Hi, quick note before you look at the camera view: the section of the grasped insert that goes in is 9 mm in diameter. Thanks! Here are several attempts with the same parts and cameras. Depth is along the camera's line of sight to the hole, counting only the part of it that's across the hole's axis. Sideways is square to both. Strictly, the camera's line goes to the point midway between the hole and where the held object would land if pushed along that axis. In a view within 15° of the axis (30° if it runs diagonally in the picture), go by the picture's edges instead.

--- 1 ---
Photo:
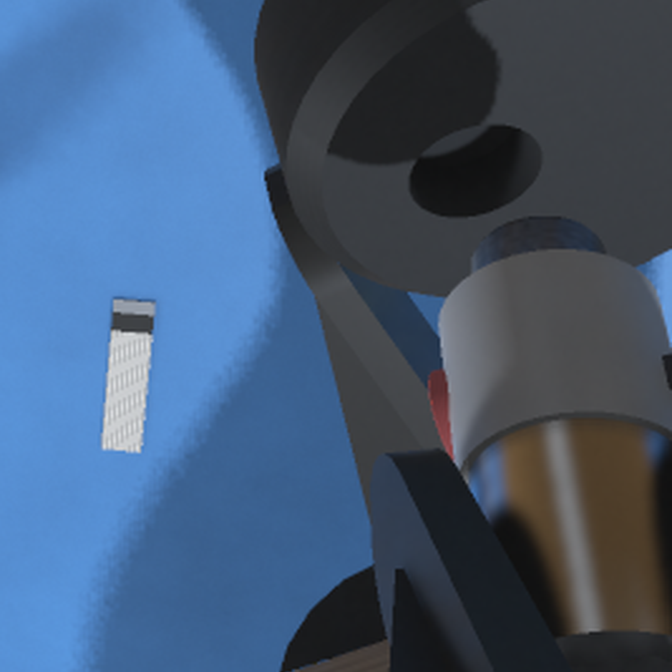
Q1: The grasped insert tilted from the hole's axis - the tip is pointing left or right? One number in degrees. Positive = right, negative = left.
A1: 9
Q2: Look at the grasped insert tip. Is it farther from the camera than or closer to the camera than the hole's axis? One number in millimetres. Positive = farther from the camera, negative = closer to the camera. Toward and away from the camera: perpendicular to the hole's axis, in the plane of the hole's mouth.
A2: -3.6
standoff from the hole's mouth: 12.7 mm

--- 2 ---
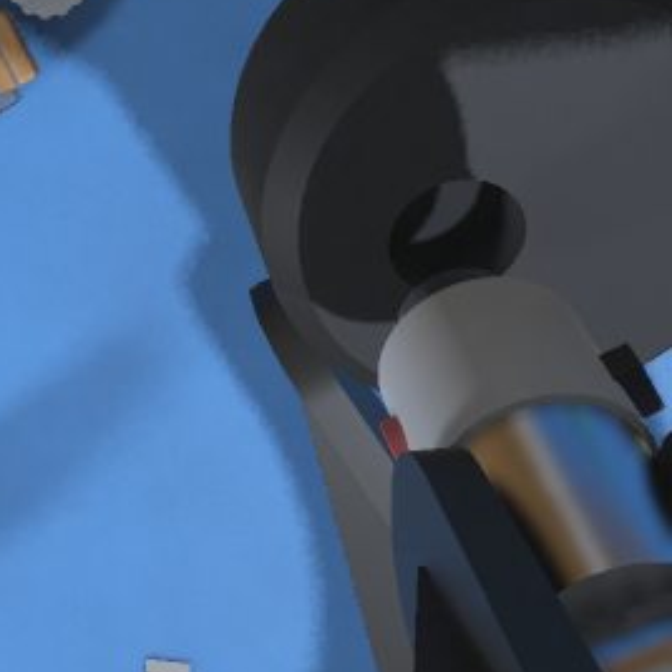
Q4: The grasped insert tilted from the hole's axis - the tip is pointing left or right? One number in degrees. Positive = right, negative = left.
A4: 0
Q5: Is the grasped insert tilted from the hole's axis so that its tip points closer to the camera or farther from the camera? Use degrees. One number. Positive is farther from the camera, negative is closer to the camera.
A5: 0
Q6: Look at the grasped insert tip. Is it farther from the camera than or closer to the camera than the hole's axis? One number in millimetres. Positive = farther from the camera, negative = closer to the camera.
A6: 2.0
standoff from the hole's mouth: 5.9 mm

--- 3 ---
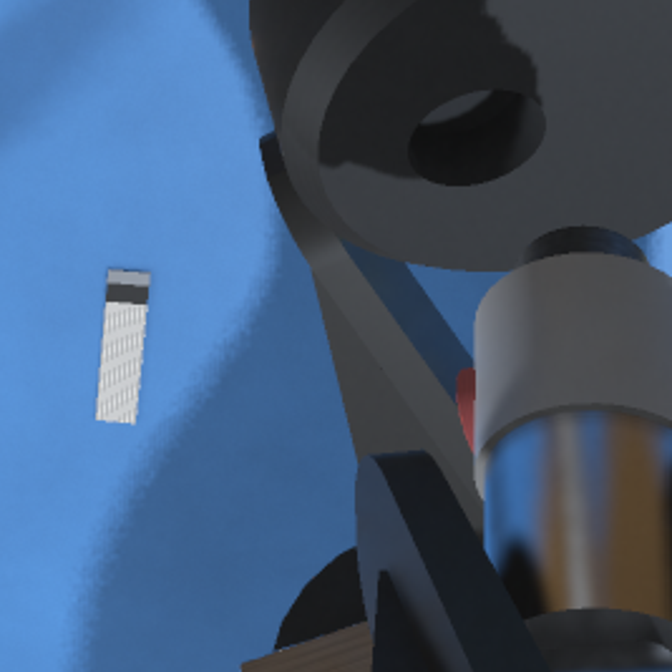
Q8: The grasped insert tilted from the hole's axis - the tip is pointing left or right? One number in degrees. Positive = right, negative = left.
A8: 13
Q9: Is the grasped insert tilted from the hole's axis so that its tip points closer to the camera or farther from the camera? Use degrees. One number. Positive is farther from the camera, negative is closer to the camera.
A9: 11
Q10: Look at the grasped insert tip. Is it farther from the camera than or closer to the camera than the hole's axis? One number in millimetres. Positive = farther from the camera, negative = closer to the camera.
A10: 3.4
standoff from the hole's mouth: 12.0 mm

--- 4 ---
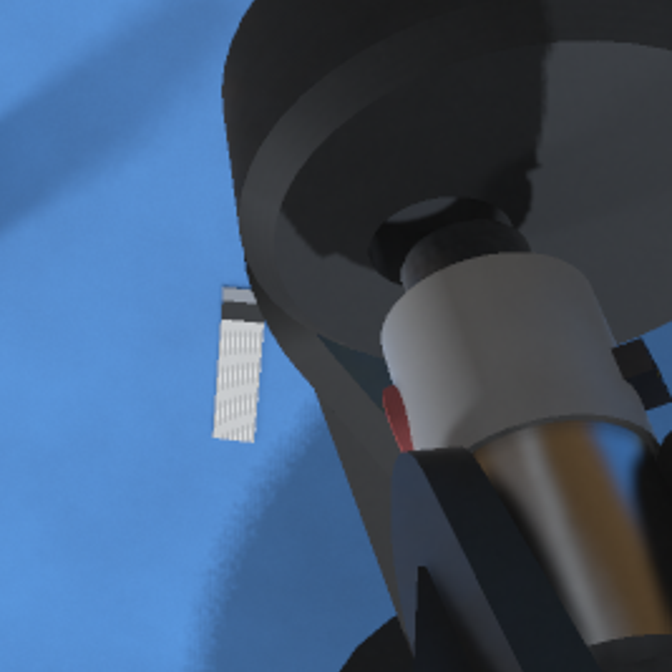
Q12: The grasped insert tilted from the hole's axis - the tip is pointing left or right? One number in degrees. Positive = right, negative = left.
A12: -4
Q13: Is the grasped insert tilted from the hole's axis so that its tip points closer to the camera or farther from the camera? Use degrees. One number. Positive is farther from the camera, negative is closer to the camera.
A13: 0
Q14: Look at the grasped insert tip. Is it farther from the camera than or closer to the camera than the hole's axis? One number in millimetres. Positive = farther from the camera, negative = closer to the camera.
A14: -1.3
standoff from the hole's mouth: 3.0 mm

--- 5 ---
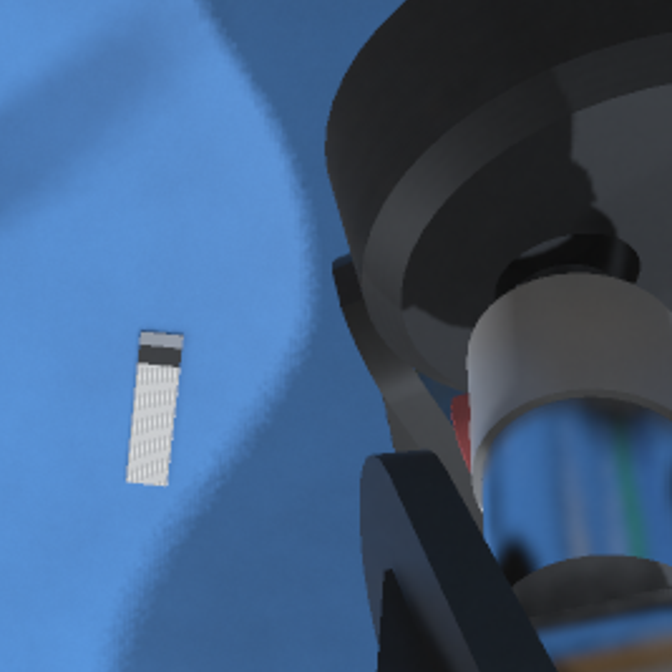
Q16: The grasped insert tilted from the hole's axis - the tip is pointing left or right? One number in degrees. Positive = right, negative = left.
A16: 7
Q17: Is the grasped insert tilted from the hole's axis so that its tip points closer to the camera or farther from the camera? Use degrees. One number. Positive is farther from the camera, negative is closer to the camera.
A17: 20
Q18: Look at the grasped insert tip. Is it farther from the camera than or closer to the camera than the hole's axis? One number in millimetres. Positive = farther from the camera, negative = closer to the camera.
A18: 1.4
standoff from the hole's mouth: 1.7 mm

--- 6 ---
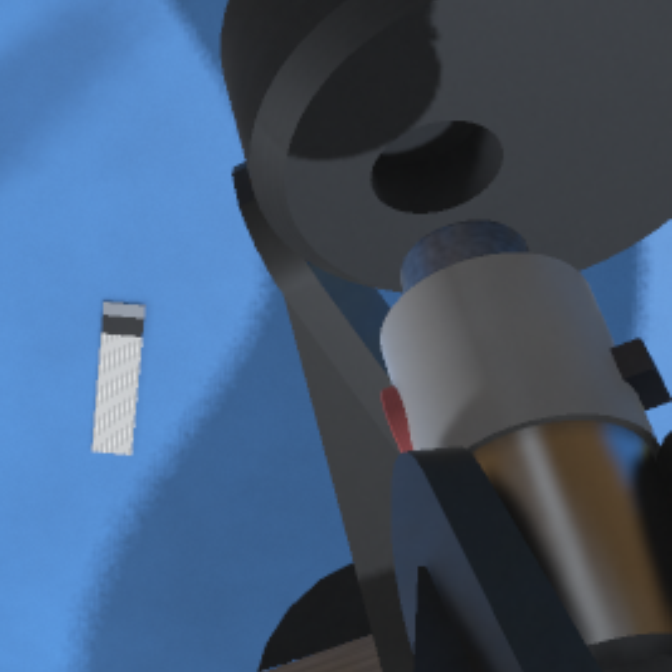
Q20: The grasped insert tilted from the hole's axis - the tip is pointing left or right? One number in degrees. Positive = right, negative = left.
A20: 0
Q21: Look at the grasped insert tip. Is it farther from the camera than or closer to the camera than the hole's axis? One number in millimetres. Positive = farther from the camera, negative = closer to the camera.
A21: -4.6
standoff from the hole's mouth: 13.4 mm

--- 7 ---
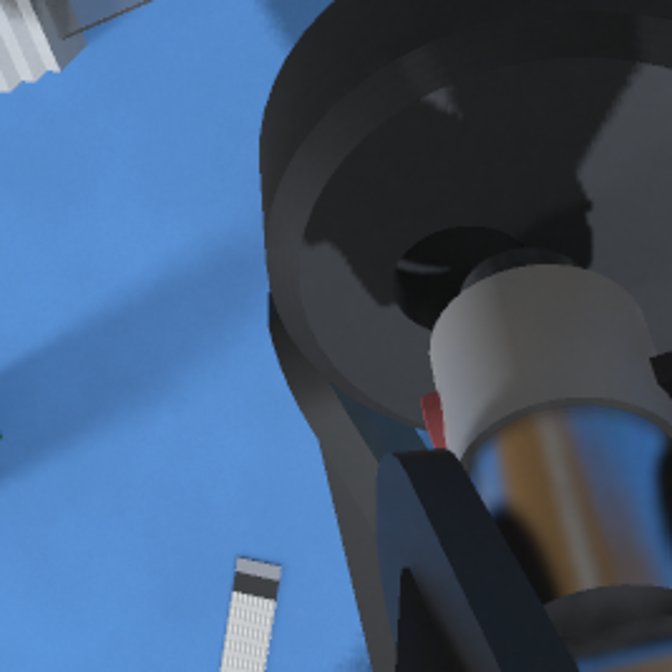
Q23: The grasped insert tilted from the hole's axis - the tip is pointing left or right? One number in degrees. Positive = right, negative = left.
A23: 0
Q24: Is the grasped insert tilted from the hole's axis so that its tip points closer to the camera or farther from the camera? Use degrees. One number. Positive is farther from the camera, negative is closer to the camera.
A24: 0
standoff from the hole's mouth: 1.9 mm

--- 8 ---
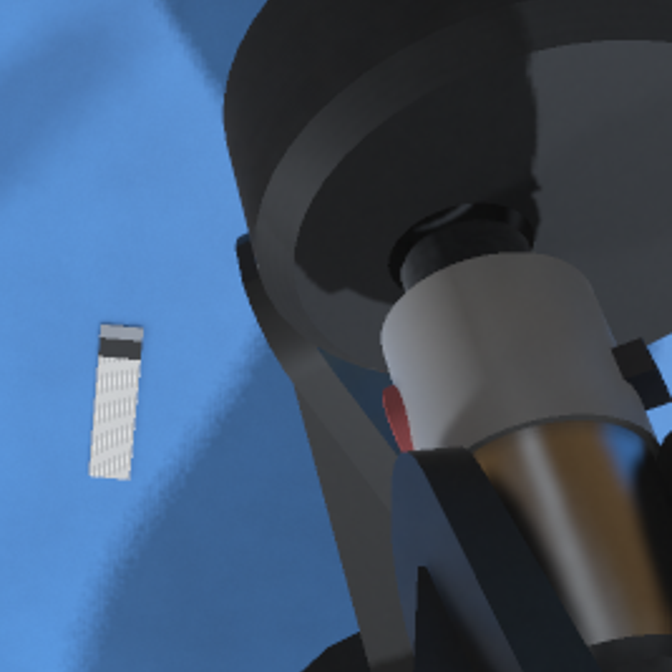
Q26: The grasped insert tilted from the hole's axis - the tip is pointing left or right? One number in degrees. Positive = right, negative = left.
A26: 0
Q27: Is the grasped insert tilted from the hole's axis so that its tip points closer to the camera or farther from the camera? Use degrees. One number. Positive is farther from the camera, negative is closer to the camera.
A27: 0
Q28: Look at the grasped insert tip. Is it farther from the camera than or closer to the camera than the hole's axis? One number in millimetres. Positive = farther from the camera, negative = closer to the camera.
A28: 0.0
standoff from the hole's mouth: 0.7 mm
